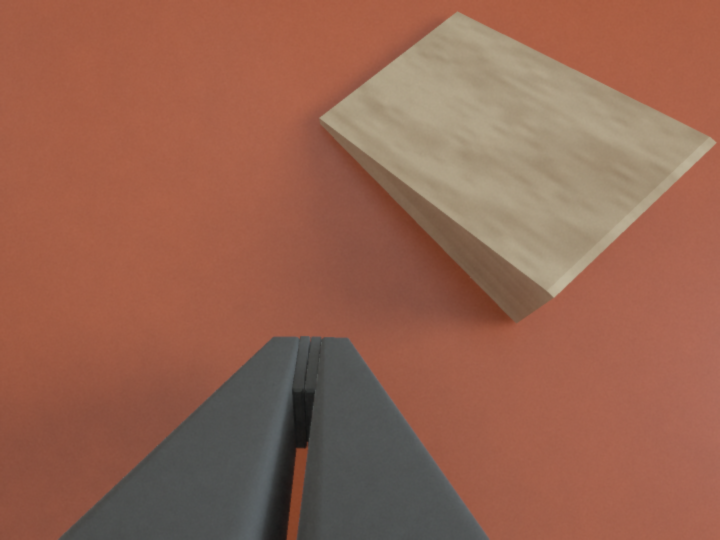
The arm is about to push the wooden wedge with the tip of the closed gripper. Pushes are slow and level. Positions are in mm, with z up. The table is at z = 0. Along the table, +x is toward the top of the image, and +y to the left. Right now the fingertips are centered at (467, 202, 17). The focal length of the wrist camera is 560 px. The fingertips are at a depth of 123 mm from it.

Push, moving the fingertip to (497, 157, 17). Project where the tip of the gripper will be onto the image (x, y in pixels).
(505, 238)

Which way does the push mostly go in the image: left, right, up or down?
right

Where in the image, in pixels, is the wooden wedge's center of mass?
(520, 167)

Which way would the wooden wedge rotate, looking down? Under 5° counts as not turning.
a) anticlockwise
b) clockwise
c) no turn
a
